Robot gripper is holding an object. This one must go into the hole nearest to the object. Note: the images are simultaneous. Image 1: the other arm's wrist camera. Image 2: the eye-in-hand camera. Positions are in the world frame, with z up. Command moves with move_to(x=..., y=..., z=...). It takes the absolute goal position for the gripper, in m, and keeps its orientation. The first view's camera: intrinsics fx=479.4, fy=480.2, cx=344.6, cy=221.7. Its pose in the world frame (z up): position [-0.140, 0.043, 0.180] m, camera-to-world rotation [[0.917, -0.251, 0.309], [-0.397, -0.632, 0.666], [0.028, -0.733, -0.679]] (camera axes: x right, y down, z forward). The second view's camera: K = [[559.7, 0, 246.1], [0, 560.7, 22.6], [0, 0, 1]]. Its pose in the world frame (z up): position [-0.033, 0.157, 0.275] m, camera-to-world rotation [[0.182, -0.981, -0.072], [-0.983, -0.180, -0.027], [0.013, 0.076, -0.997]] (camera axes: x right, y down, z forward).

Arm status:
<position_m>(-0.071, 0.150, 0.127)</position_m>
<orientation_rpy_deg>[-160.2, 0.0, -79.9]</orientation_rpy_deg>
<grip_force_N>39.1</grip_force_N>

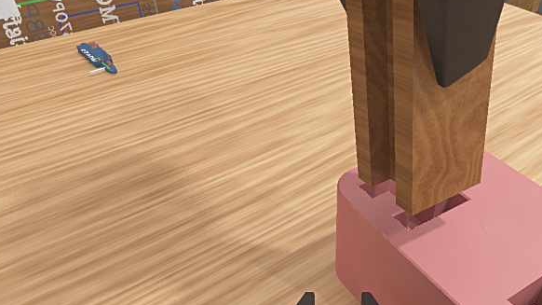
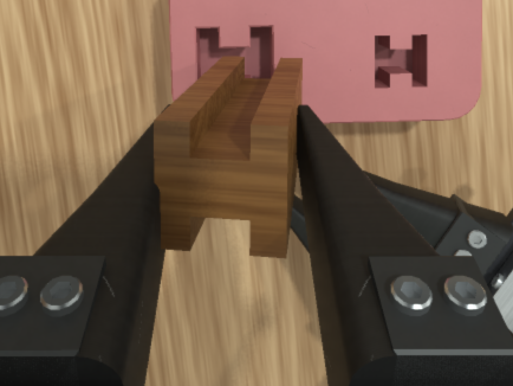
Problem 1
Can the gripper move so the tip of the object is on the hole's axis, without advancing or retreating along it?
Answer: move_to(x=-0.065, y=0.161, z=0.127)
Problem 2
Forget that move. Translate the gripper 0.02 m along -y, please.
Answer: move_to(x=-0.071, y=0.130, z=0.127)
